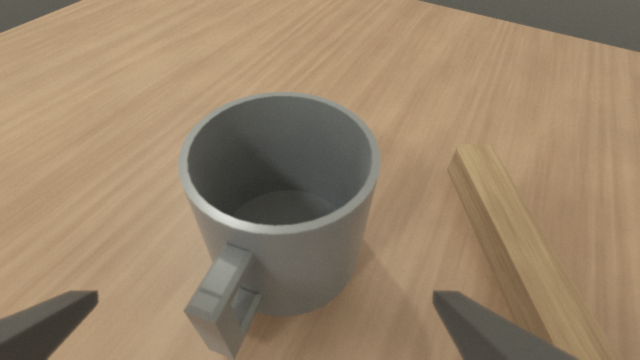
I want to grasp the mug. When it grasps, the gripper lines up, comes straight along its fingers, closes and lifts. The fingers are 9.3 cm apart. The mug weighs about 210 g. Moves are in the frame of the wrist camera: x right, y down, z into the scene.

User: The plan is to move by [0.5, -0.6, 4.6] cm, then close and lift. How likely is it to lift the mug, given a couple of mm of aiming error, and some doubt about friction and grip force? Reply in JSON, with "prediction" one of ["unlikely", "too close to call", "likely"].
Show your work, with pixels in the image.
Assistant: Open fingertips: [181, 245] and [408, 246]
Their height above the table: 5.6 cm
Way in: clear.
The fingers overlap it by 1.8 cm from their tips.
Width at the pads: 4.1 cm
Once gripped, the pads press on it head-on.
Weight: about 210 g
Center of mass: [280, 221]
The pads can hold that.
Answer: {"prediction": "likely"}

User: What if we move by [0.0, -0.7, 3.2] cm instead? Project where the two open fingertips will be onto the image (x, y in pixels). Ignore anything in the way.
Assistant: [153, 248] and [405, 249]

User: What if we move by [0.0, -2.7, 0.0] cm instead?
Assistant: [98, 197] and [432, 201]
